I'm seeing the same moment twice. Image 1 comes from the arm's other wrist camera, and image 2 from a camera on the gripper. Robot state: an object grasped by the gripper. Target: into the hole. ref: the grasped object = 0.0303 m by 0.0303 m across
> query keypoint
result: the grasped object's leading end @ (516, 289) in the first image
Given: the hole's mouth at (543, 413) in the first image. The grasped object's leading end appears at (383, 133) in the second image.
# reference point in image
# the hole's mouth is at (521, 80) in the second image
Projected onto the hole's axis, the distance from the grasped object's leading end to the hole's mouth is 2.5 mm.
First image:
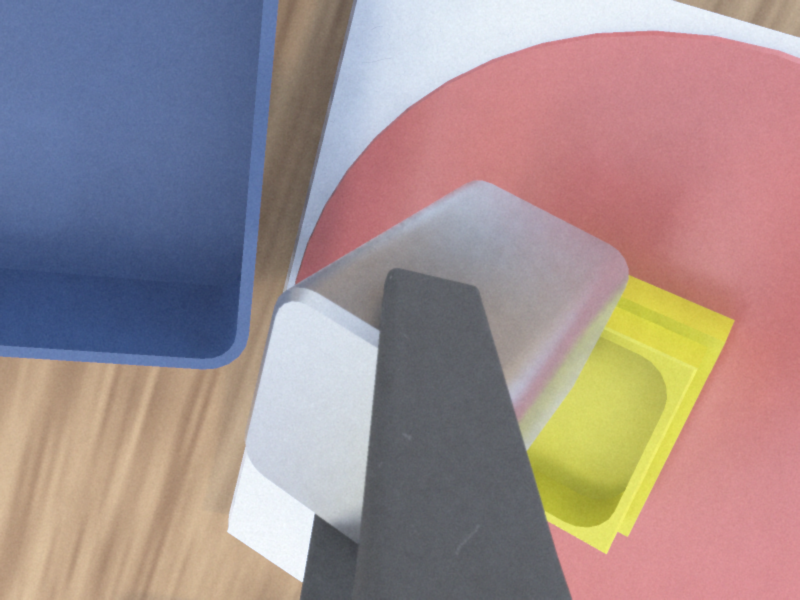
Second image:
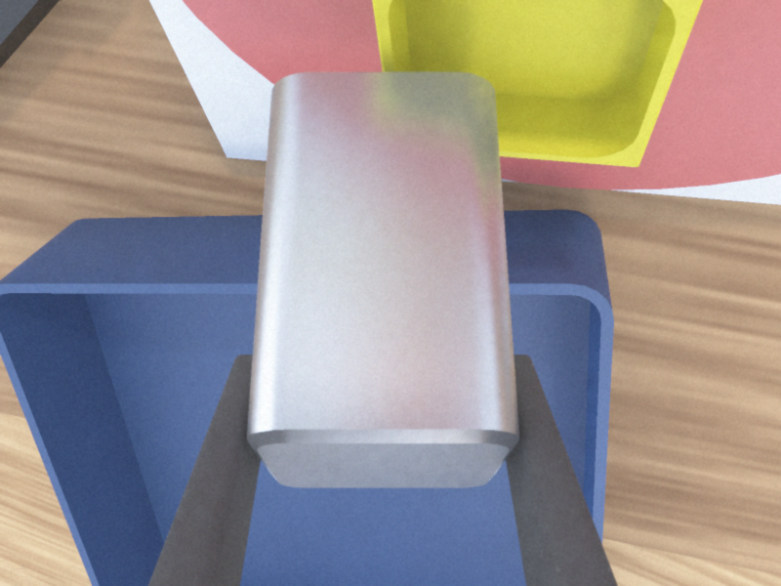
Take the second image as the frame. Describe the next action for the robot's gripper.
Tilt the object's back end 9 deg left, pivoting on its leading end. Roll it 5 deg counterclockwise, as seen from its back end. Shift the object 18.0 mm right and 13.1 mm closer to the camera. Then slide it straight in.
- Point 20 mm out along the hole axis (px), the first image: (501, 461)
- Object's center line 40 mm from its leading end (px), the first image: (393, 406)
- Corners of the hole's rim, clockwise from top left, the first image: (486, 283), (681, 373), (599, 541), (429, 446)
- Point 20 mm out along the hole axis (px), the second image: (507, 212)
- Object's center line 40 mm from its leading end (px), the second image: (383, 396)
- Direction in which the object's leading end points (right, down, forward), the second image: [0.00, -0.92, 0.40]
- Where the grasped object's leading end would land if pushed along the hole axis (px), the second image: (385, 119)
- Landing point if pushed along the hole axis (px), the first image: (522, 286)
